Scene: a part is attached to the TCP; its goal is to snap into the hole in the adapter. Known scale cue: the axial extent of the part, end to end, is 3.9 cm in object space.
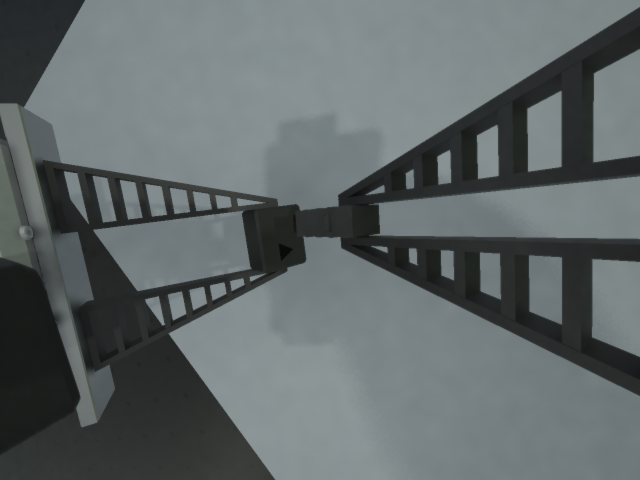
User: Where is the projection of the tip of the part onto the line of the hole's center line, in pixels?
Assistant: (306, 254)
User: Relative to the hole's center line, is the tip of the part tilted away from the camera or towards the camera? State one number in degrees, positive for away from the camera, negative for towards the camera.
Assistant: -0.3
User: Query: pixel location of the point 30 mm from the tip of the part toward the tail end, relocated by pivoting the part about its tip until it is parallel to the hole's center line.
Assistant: (345, 222)
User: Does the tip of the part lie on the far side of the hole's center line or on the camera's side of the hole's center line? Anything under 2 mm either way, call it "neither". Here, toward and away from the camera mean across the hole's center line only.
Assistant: Camera's side
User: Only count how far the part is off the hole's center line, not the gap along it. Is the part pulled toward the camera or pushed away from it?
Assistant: pulled
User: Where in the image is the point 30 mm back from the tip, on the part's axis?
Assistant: (346, 221)
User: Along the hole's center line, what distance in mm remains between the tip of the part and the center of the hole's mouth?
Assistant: 19.1 mm
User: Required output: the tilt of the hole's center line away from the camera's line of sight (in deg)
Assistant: 29.7°
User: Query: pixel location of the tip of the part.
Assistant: (297, 223)
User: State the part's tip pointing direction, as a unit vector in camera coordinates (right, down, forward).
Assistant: [-0.60, -0.02, 0.80]
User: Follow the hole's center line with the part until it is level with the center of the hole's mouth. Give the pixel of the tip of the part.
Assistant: (275, 223)
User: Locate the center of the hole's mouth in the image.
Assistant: (284, 251)
